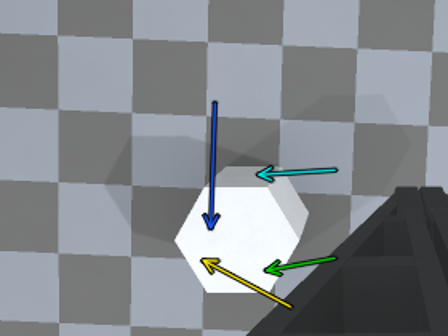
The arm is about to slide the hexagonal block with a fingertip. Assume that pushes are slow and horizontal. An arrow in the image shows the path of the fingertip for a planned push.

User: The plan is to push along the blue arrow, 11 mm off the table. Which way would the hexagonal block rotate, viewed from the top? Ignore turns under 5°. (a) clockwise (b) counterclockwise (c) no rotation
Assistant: b
